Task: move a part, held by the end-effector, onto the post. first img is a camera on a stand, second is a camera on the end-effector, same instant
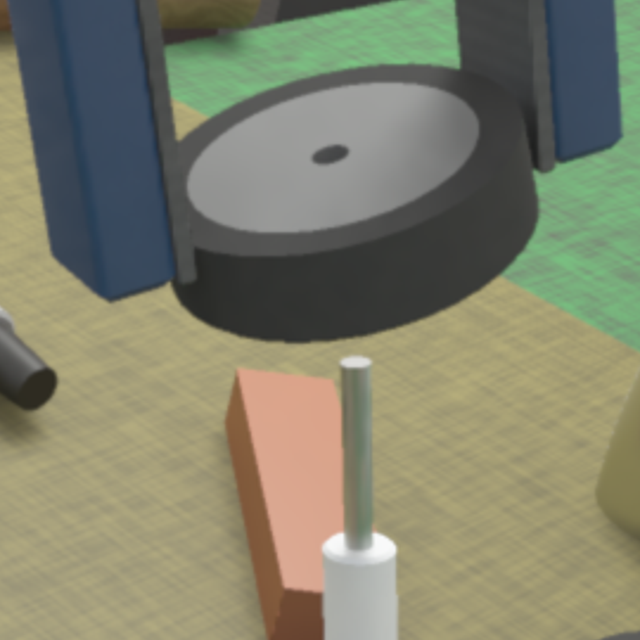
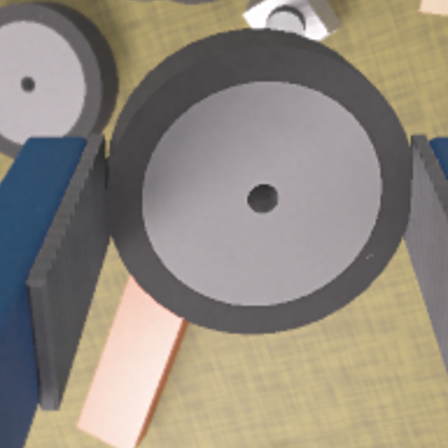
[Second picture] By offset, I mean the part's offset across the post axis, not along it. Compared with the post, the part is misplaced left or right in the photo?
Right
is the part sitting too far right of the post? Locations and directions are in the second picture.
yes
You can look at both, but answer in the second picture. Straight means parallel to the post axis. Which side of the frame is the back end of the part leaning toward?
Right
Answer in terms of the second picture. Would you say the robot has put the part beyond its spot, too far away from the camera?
No
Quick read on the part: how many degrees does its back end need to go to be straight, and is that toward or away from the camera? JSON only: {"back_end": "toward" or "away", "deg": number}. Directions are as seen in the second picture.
{"back_end": "away", "deg": 9}
